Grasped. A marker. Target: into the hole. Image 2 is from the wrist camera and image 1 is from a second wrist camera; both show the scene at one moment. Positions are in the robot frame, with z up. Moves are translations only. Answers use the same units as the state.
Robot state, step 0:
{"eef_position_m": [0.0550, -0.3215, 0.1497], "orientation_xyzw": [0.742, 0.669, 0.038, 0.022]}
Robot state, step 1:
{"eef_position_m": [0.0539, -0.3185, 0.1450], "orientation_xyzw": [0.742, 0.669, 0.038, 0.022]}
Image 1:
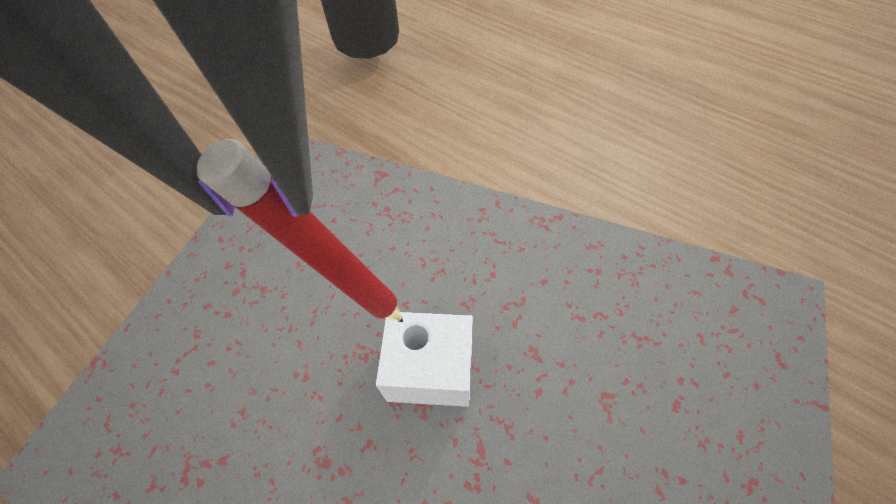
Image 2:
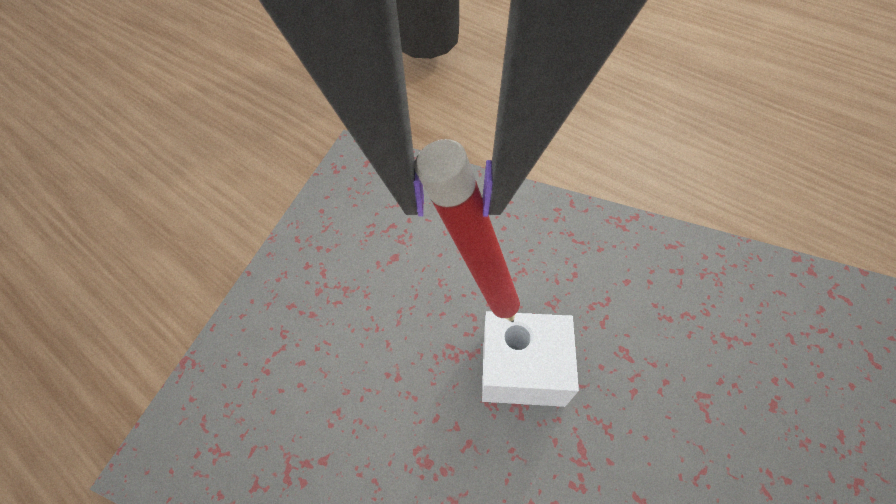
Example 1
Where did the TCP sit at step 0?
[0.0550, -0.3215, 0.1497]
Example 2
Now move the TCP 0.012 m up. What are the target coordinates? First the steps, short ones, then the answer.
Now at [0.0539, -0.3185, 0.1450]
Move by [0.0000, 0.0000, 0.0120]
x: 0.0539 + 0.0000 = 0.0539
y: -0.3185 + 0.0000 = -0.3185
z: 0.1450 + 0.0120 = 0.1570
Answer: [0.0539, -0.3185, 0.1570]
